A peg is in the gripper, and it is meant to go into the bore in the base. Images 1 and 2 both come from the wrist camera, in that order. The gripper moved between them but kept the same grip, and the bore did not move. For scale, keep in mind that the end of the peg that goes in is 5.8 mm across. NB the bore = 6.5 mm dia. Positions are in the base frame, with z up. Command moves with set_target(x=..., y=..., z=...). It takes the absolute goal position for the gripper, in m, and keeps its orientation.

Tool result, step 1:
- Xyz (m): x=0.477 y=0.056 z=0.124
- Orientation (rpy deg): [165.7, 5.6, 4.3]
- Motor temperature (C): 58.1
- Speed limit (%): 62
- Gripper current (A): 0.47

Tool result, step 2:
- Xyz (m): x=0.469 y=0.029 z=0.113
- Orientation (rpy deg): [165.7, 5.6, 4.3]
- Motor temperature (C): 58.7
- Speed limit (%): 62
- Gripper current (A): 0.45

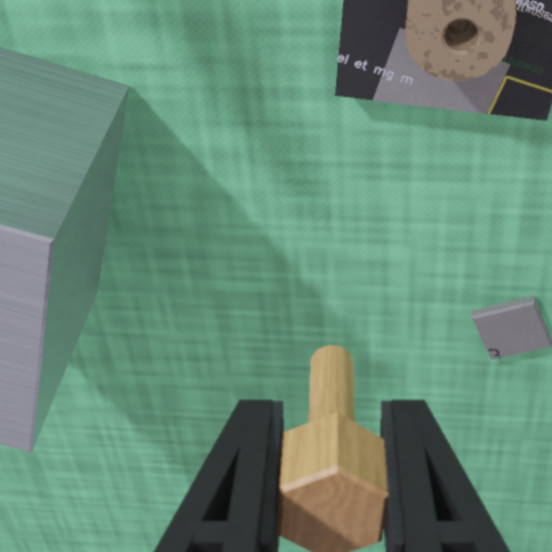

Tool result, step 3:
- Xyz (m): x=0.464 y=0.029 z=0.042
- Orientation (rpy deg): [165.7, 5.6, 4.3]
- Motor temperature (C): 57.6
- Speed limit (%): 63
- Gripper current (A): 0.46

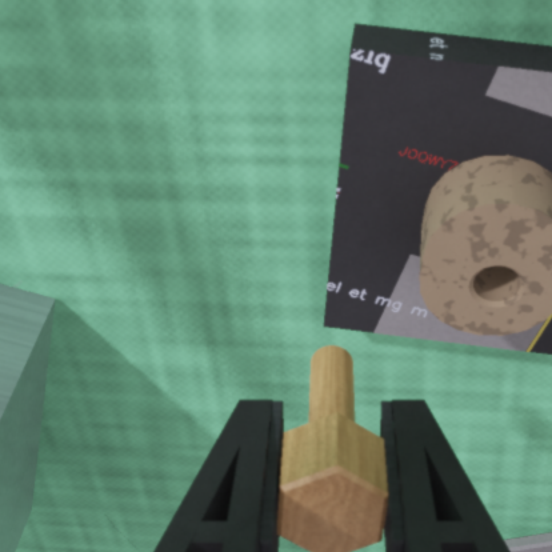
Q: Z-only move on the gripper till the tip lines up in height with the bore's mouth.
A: set_target(x=0.464, y=0.029, z=0.032)
